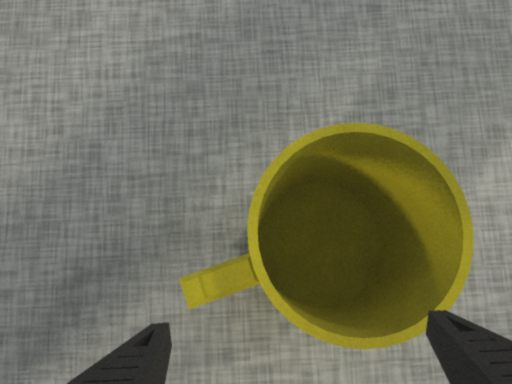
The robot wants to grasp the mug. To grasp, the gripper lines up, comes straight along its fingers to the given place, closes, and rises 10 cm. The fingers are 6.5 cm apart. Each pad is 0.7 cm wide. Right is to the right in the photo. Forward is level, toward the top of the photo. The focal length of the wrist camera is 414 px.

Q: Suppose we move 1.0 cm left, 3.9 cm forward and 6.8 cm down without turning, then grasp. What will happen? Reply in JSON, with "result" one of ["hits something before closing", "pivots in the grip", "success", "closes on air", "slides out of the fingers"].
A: {"result": "success"}

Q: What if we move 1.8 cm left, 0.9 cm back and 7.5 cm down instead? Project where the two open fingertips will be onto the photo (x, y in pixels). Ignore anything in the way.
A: [164, 325] and [316, 318]

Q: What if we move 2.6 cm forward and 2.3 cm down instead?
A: [188, 235] and [391, 226]

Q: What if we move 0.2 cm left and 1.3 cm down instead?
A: [174, 326] and [402, 315]
